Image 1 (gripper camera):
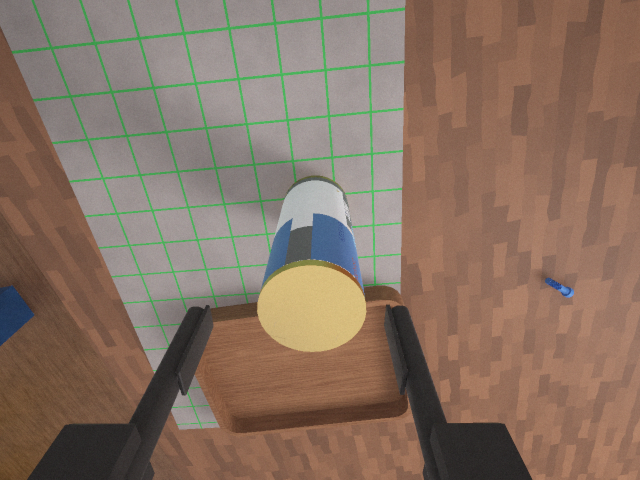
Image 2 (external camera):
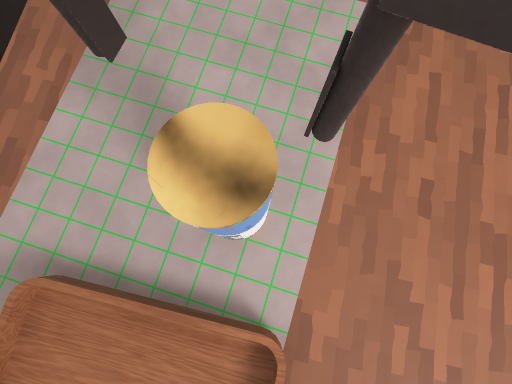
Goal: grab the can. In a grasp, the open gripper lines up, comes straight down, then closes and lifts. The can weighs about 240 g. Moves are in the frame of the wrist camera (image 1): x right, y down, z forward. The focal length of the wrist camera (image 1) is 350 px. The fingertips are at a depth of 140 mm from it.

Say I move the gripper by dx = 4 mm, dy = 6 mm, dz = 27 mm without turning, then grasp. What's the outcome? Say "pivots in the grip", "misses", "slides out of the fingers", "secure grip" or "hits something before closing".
misses

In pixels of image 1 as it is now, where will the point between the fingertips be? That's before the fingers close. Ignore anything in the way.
[310, 316]

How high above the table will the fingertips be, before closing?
138 mm

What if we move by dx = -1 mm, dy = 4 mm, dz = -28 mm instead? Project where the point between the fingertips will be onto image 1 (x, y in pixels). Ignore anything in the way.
[290, 348]

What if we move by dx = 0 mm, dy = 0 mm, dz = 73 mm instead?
[306, 289]

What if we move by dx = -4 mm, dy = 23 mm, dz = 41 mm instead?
[295, 343]

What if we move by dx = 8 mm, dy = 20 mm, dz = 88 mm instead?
[319, 316]
